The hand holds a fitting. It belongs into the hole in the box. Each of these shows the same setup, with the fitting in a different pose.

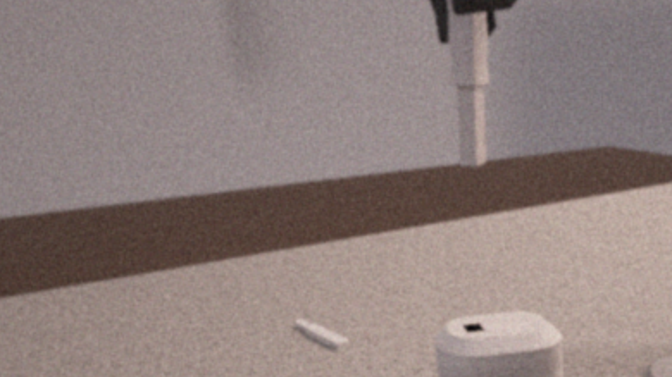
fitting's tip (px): (473, 164)
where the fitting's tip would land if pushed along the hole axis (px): (481, 327)

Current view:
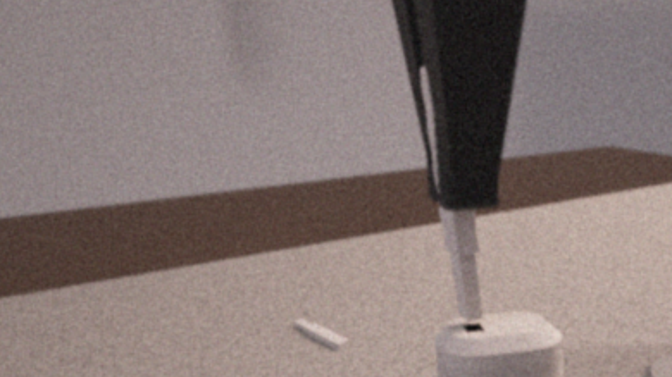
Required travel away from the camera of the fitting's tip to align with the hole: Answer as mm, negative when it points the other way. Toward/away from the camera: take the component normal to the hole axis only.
-1.9
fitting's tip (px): (470, 316)
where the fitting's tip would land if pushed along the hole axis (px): (471, 324)

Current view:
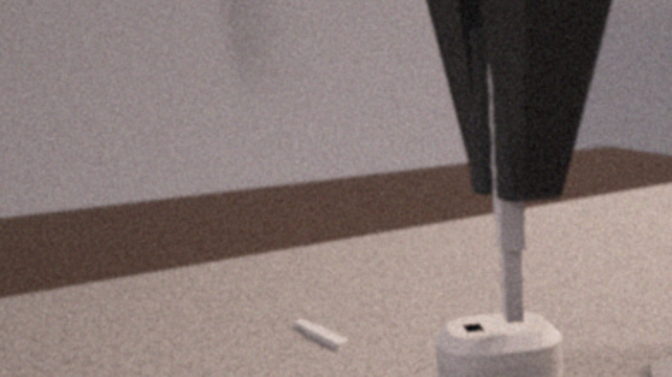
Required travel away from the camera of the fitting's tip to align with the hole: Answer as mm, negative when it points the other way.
5.0
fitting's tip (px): (512, 319)
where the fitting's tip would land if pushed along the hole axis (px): (513, 335)

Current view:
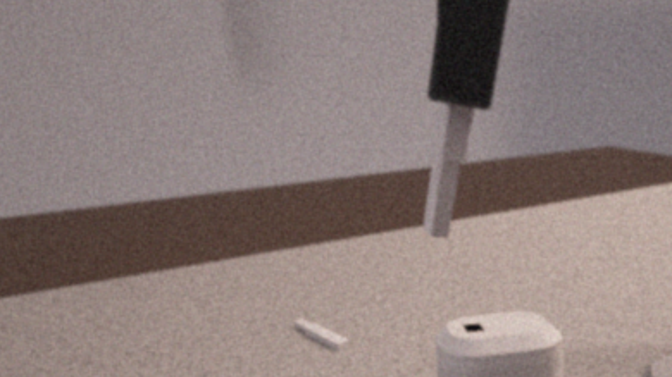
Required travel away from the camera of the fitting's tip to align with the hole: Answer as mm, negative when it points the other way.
4.8
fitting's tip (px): (435, 233)
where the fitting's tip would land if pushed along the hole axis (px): (442, 338)

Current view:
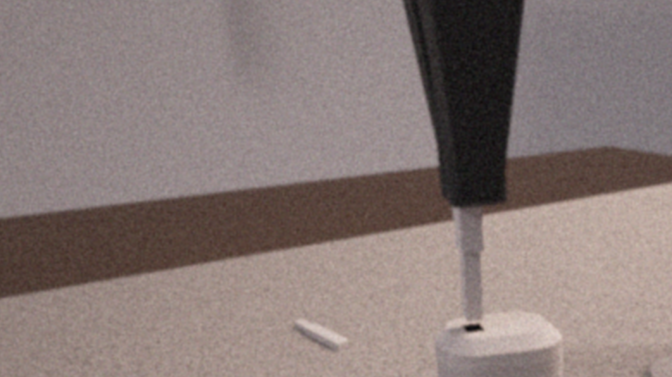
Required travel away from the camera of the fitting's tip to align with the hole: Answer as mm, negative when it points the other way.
0.0
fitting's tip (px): (472, 317)
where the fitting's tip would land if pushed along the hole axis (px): (473, 327)

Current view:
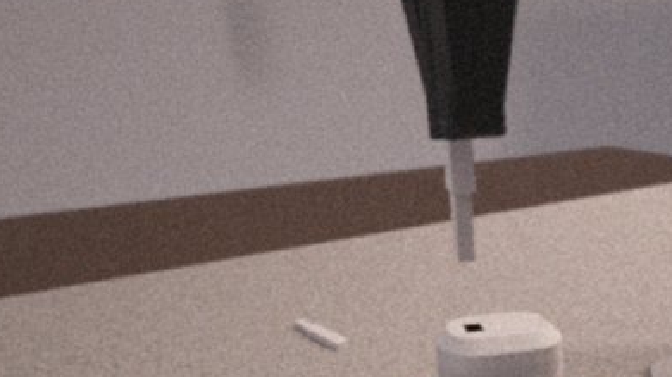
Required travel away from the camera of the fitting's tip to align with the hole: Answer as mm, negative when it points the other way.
-2.8
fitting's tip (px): (464, 257)
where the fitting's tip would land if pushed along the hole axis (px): (468, 323)

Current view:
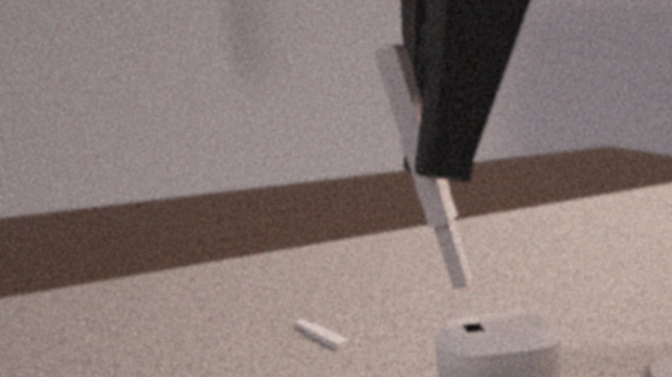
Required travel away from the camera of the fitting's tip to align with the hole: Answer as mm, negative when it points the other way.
-7.3
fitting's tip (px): (463, 284)
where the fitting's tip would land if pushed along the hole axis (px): (465, 316)

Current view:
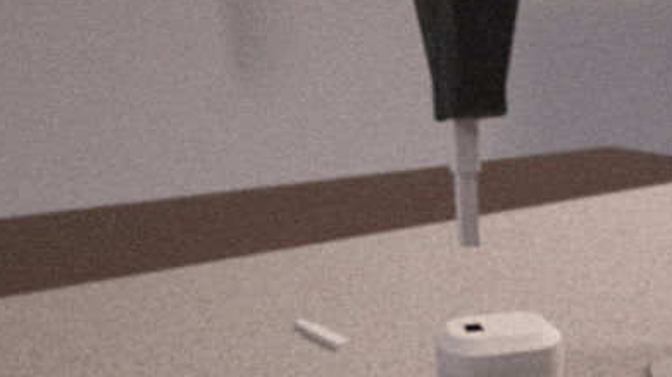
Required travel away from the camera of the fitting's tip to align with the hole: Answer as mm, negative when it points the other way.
0.0
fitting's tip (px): (469, 245)
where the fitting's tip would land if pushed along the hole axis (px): (473, 327)
